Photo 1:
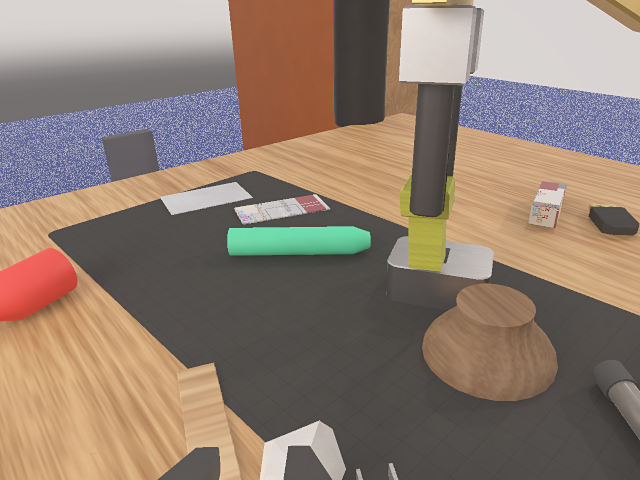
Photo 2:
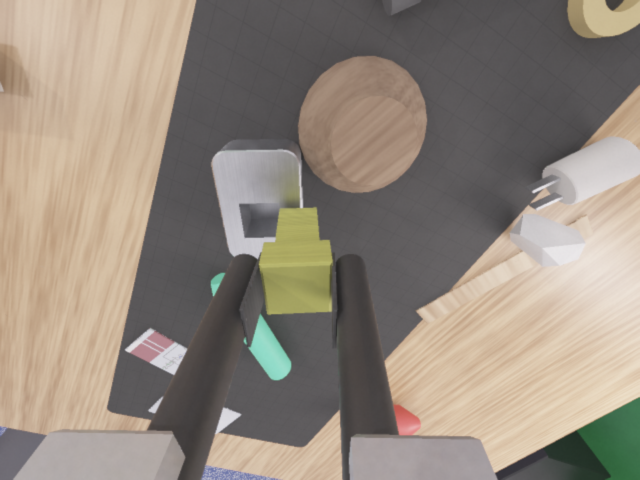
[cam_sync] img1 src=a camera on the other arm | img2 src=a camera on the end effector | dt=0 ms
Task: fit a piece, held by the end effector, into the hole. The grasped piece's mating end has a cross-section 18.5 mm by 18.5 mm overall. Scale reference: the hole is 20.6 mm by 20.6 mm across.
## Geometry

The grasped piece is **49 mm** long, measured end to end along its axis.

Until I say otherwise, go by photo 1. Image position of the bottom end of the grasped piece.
(427, 262)
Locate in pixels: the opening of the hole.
(431, 253)
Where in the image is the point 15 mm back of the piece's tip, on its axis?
(427, 239)
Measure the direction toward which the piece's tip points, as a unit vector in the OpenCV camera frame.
[0.08, 0.89, 0.45]
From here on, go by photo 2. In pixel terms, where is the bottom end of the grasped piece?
(299, 224)
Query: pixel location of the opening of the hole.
(261, 221)
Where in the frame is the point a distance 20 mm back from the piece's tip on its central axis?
(298, 246)
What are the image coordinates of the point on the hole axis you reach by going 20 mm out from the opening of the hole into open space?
(255, 240)
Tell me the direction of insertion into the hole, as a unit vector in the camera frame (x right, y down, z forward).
[-0.05, -0.51, 0.86]
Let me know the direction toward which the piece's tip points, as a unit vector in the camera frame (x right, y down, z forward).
[-0.05, -0.56, 0.83]
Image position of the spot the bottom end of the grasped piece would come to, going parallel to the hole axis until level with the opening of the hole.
(299, 219)
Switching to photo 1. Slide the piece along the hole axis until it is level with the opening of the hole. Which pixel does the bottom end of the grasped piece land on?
(426, 269)
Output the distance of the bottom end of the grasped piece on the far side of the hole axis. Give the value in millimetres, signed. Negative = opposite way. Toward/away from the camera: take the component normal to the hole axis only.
-20
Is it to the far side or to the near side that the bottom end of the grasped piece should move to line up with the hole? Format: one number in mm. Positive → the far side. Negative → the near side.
20
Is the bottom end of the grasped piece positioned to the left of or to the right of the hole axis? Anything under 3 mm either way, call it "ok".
ok
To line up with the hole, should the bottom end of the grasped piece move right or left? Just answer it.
right
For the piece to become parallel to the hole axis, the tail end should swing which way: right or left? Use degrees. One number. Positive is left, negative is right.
-3
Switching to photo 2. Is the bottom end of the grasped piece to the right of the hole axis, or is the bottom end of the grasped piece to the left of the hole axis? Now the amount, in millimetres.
20 mm right
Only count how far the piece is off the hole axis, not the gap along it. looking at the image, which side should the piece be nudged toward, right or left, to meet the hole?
left
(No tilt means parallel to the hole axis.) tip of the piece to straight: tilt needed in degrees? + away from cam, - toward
+3°
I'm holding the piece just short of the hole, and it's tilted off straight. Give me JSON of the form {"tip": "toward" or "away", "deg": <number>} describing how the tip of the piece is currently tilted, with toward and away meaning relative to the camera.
{"tip": "toward", "deg": 3}
